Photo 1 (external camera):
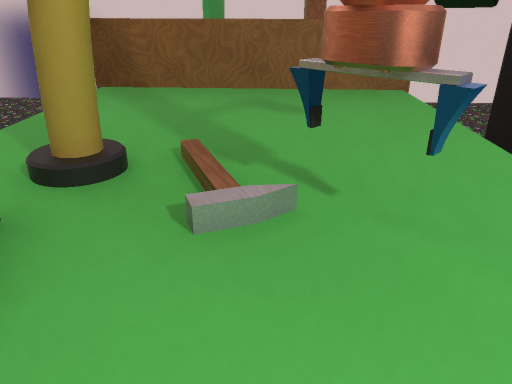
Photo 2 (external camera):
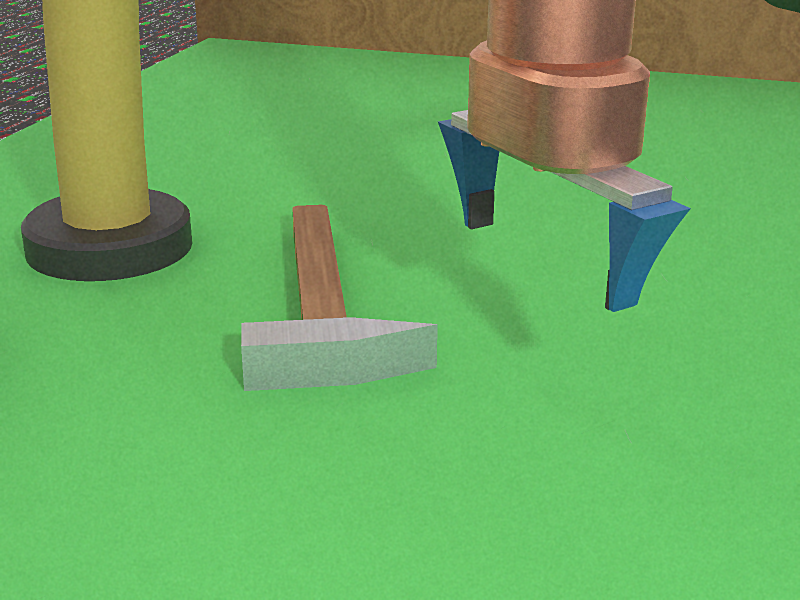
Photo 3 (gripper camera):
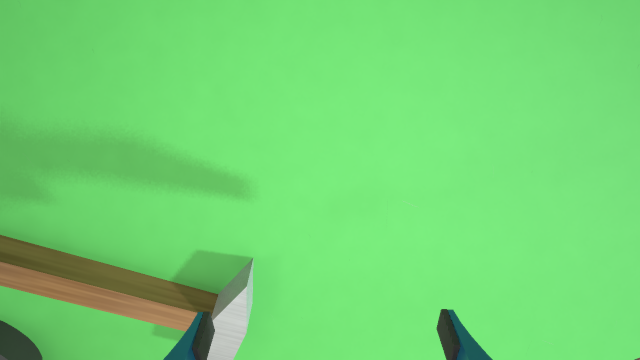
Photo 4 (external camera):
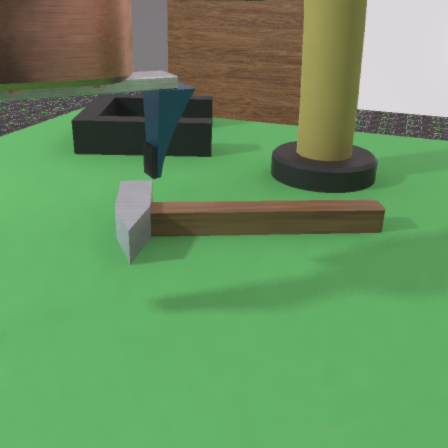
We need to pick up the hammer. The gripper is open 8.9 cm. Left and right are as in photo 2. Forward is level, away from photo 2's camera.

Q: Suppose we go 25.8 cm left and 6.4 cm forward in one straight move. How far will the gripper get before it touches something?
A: All the way
